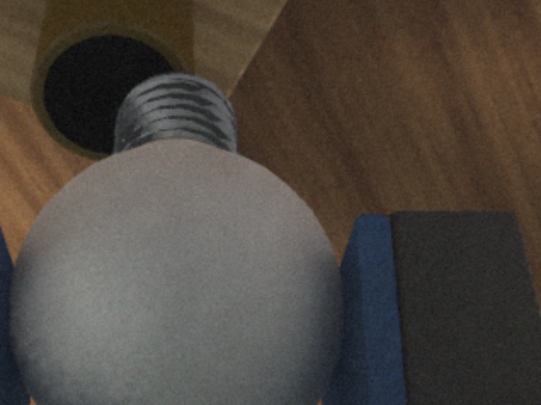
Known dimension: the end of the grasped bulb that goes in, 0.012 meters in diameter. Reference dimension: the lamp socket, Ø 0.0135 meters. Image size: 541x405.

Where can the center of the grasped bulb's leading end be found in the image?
(176, 121)
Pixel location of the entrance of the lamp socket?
(112, 97)
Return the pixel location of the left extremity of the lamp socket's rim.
(43, 93)
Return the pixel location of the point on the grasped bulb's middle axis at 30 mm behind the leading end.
(175, 333)
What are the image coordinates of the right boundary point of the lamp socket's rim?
(181, 100)
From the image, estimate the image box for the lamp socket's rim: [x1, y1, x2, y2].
[43, 35, 181, 154]
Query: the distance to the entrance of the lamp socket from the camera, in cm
10.6 cm
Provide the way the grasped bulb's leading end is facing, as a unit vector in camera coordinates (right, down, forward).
[0.02, -0.63, 0.78]
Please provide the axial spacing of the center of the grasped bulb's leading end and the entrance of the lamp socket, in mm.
0.2 mm
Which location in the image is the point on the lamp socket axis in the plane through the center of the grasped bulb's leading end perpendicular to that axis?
(112, 98)
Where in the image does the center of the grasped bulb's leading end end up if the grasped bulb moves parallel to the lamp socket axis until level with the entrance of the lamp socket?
(176, 120)
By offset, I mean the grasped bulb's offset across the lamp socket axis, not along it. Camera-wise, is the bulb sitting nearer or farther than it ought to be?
farther
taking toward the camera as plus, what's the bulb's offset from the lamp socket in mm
-2.3 mm
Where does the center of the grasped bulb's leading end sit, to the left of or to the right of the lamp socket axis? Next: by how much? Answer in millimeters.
right, 6.4 mm
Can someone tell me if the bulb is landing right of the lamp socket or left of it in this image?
It's landing right of it.
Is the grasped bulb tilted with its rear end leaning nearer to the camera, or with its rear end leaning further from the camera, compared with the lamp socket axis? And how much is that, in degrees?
0°
